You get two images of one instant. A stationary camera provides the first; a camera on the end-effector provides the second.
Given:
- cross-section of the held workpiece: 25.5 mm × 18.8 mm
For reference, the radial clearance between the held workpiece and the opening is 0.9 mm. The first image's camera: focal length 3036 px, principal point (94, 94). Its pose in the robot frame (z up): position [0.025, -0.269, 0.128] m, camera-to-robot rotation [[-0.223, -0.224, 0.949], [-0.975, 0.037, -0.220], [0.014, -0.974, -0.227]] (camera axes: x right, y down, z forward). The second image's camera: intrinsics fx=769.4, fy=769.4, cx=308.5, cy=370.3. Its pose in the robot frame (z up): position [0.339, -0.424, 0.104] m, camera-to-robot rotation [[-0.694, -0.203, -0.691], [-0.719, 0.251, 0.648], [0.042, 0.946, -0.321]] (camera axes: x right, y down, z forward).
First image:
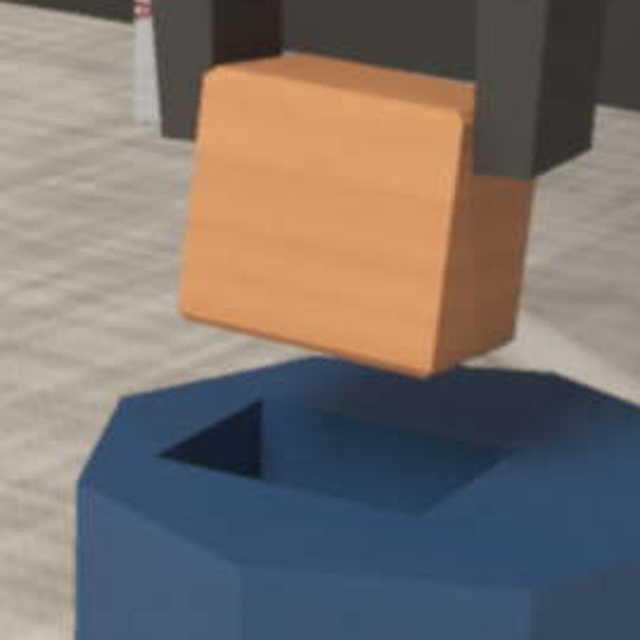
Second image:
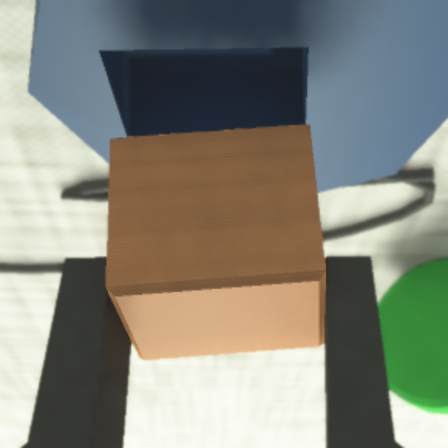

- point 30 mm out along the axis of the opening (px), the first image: (346, 141)
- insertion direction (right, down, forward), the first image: [-0.01, 0.97, 0.23]
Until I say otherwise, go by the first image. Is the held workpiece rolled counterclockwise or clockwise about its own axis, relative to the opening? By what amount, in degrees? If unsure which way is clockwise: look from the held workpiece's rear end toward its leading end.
counterclockwise, 1°
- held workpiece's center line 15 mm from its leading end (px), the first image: (365, 175)
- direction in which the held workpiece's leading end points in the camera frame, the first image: [-0.11, 0.98, 0.16]
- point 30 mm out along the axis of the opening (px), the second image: (212, 291)
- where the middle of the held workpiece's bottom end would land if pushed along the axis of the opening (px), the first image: (341, 457)
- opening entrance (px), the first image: (336, 454)
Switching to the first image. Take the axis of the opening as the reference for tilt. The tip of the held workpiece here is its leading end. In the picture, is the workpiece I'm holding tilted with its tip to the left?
Yes
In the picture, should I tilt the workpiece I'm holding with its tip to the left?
No
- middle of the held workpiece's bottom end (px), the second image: (218, 174)
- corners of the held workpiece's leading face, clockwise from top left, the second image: (118, 137), (302, 124), (304, 205), (145, 217)
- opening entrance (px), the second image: (211, 100)
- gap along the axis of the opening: 11.9 mm
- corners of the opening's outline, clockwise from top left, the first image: (153, 456), (262, 397), (517, 451), (418, 517)
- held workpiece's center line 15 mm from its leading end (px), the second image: (222, 265)
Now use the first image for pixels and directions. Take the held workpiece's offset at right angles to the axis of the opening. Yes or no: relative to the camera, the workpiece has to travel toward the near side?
No
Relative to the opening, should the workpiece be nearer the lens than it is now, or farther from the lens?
Farther
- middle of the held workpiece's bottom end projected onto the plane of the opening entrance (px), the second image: (218, 102)
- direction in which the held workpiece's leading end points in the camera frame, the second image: [-0.09, -0.90, 0.42]
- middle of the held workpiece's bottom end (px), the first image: (346, 335)
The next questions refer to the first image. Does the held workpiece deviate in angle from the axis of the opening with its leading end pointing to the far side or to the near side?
near side
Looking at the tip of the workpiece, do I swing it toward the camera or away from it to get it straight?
Away
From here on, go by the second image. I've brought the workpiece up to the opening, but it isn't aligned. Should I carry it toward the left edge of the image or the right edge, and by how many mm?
The left edge, 0.9 mm
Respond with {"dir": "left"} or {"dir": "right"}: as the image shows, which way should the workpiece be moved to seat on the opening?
{"dir": "left"}
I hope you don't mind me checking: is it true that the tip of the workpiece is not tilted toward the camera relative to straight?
Yes
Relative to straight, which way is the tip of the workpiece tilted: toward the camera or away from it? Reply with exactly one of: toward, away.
away
